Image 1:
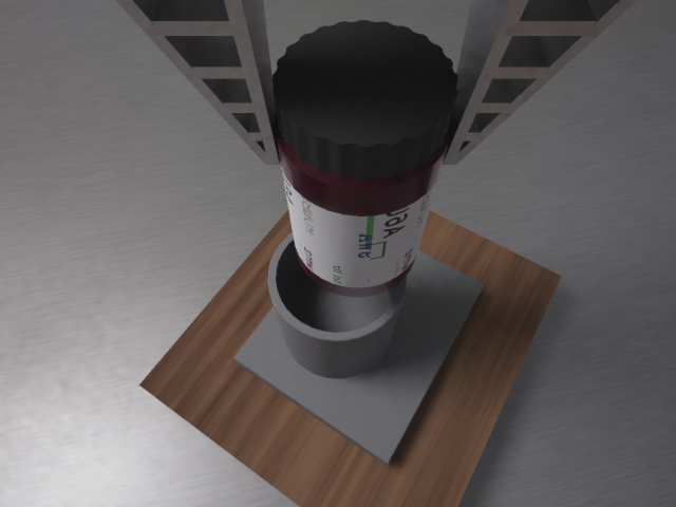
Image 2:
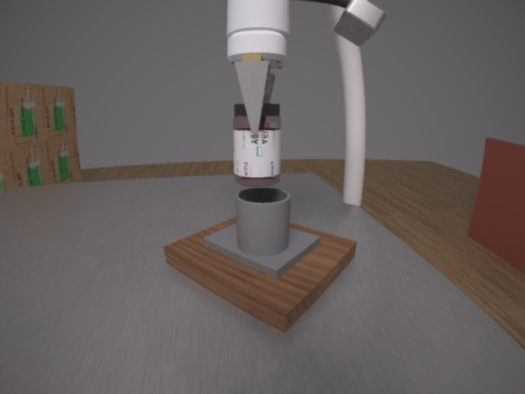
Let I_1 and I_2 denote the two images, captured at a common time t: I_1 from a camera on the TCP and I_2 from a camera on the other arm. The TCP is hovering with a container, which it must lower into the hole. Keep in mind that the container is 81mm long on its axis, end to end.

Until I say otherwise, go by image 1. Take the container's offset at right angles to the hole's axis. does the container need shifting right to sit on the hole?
no
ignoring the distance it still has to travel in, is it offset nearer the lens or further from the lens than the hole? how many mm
further from the lens, 7 mm
